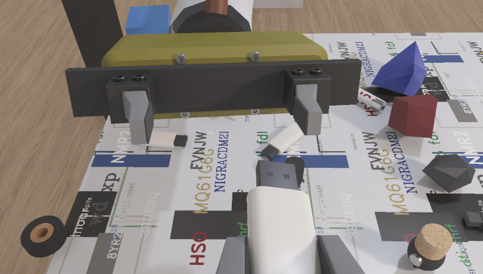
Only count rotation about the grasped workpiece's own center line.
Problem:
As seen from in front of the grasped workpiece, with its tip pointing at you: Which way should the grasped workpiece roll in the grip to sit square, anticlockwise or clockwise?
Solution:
Clockwise
